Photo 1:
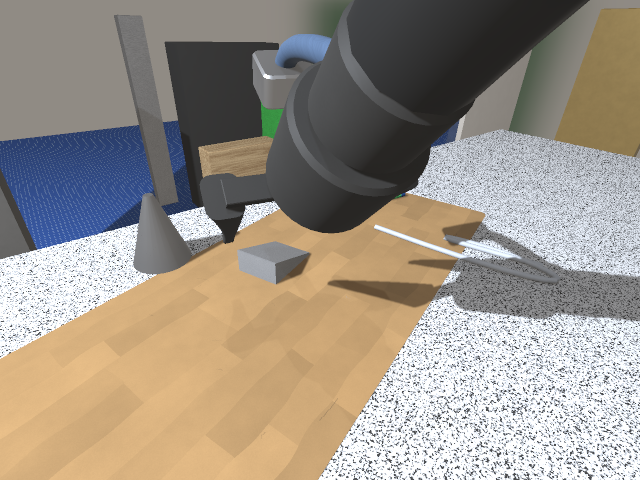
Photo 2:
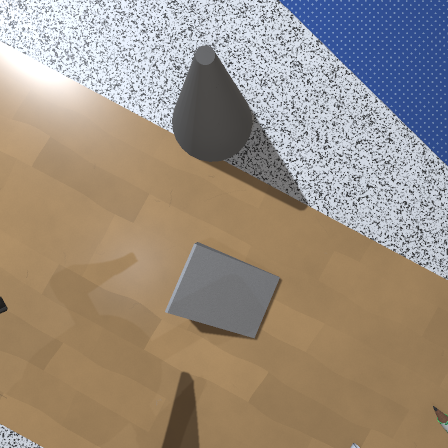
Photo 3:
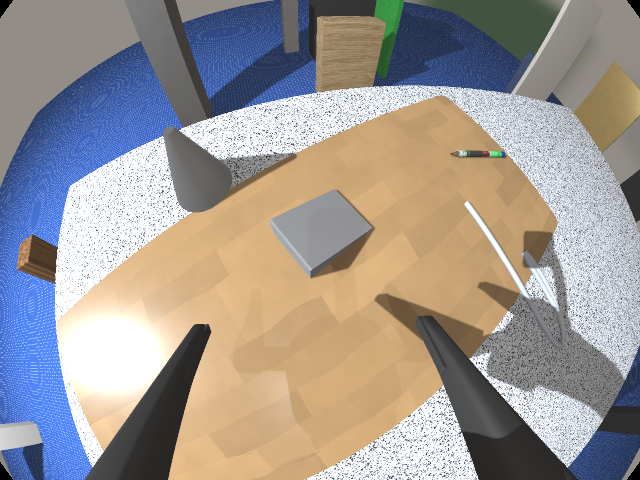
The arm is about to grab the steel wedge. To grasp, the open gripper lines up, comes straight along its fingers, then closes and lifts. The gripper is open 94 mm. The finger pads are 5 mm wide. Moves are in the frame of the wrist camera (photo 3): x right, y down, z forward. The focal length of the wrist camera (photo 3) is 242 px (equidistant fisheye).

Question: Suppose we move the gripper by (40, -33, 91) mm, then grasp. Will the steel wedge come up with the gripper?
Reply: No

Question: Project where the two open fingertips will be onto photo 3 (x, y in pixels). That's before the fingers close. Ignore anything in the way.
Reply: (307, 249) and (419, 245)

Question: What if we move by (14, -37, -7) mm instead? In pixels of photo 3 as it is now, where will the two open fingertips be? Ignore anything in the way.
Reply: (227, 248) and (453, 240)

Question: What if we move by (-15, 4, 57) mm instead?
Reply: (225, 302) and (362, 299)
